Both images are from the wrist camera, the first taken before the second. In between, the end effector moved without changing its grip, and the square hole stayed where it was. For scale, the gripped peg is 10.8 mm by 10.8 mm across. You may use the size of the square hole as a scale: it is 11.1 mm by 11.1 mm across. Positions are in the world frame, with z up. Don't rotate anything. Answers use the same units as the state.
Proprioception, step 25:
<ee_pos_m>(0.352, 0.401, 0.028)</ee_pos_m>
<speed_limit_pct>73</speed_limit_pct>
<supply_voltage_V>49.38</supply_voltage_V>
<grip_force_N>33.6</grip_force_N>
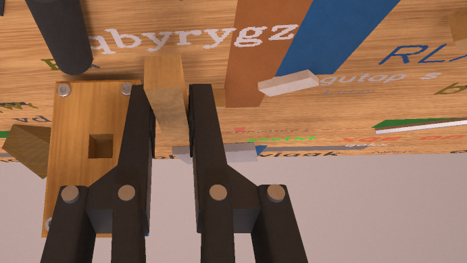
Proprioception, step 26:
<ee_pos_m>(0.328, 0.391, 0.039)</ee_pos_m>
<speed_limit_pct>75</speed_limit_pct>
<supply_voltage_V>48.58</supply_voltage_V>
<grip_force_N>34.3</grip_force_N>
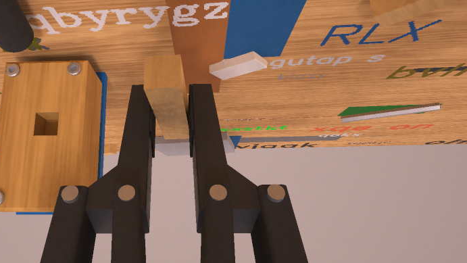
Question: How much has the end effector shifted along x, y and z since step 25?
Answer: (-0.024, -0.010, 0.011)
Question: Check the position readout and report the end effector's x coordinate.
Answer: 0.328 m
